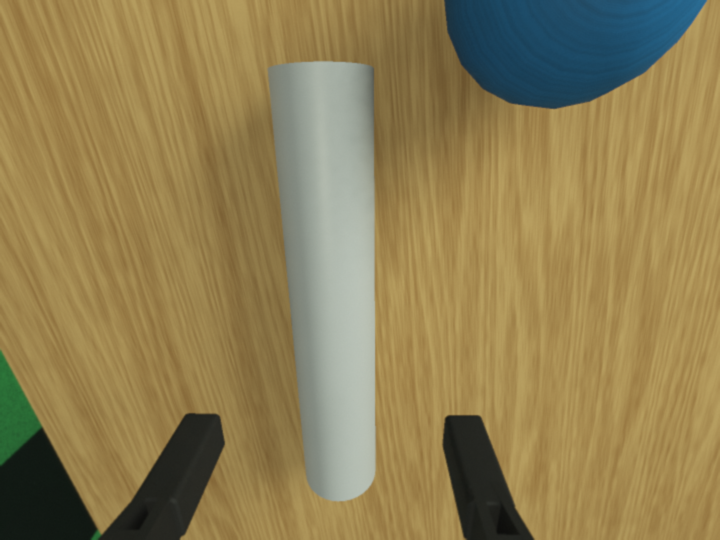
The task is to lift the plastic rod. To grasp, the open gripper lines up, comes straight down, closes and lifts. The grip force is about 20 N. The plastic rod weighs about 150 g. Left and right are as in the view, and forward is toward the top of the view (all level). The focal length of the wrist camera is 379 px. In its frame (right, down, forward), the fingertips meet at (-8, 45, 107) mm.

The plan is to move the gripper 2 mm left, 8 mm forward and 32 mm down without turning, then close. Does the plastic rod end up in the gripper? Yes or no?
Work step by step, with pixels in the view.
Open fingertips: (245, 344) and (421, 344)
Their height above the table: 44 mm
Way in: clear.
Between the pads: nothing. They close 9 mm short of it.
Answer: No

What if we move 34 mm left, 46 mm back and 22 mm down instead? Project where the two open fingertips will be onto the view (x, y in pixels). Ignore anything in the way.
(172, 478) and (333, 480)
